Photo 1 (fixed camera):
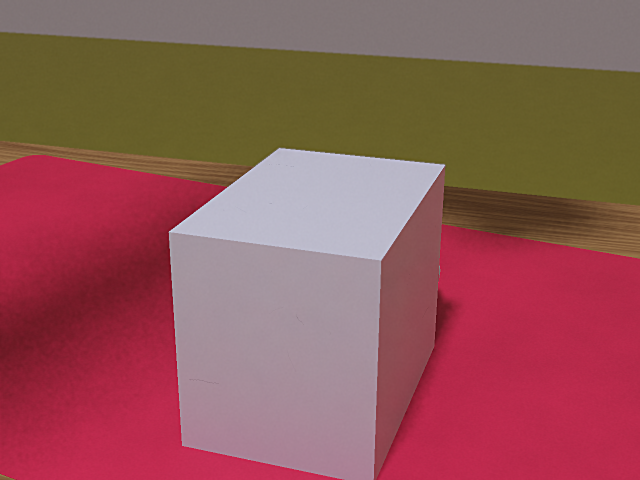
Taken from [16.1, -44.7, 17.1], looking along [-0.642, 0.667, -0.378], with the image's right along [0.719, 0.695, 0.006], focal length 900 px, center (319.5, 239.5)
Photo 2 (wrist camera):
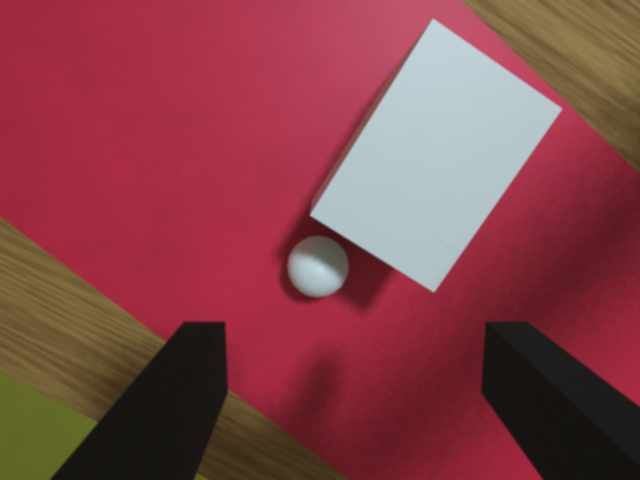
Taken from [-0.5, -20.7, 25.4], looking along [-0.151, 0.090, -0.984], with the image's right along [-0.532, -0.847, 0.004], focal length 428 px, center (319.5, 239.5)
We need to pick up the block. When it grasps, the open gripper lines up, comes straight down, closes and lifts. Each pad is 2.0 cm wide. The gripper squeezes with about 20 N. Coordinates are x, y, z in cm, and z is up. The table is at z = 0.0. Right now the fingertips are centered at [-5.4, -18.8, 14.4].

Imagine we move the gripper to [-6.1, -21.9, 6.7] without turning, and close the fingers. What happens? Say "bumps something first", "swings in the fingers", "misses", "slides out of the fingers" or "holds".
slides out of the fingers

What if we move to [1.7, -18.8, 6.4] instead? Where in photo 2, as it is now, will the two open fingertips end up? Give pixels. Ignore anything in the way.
[174, 143] and [333, 143]

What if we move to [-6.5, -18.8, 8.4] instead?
[272, 310] and [438, 310]

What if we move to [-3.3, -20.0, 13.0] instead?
[231, 257] and [464, 257]
